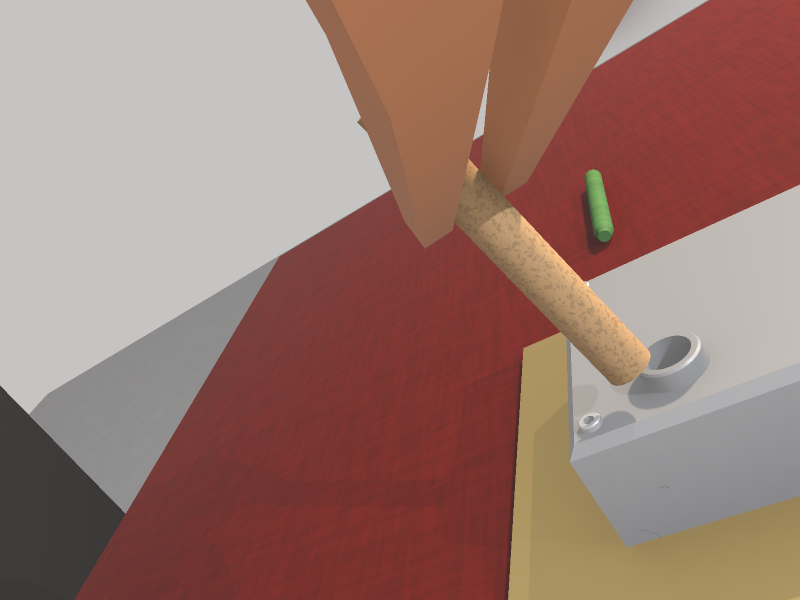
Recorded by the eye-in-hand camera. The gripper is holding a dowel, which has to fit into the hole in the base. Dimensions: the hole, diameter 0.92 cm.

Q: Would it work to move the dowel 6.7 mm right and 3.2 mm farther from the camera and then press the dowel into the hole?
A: No. Swing the dowel's top 11° right and 3° closer to the camera, pivoting on its tip. Then make that move, and guide it straight in.
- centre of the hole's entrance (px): (665, 352)
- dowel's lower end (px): (629, 366)
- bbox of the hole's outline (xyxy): [641, 335, 691, 369]
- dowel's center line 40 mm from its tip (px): (476, 206)
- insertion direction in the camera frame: [0.54, 0.77, 0.33]
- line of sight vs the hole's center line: 57°
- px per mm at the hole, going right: 5.8
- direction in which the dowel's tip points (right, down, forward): [0.70, 0.68, 0.23]
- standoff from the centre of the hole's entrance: 2.9 mm
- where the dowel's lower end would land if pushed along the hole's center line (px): (636, 378)
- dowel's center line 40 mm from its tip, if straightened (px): (517, 179)
